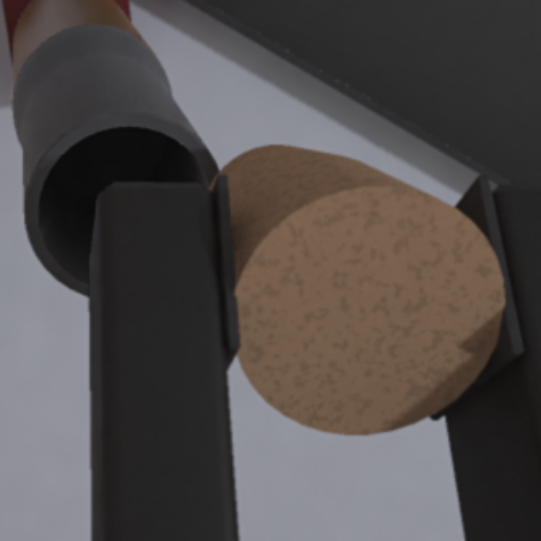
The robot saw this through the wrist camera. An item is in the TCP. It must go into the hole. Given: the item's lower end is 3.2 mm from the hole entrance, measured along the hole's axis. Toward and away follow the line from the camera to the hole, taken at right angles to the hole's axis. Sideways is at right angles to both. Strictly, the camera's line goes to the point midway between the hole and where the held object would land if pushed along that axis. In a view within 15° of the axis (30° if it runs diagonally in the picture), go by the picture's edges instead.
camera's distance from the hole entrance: 14.6 cm
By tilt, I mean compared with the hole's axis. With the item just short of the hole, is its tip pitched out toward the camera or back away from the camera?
Back away from the camera
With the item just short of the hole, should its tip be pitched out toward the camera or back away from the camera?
Out toward the camera
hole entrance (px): (124, 211)
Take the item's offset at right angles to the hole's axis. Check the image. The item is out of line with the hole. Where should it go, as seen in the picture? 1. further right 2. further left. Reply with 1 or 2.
2
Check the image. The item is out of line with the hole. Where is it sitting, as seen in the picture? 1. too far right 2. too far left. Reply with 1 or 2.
1
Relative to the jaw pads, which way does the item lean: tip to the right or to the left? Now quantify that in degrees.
1° right
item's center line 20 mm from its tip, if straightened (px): (310, 263)
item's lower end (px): (271, 212)
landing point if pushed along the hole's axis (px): (266, 205)
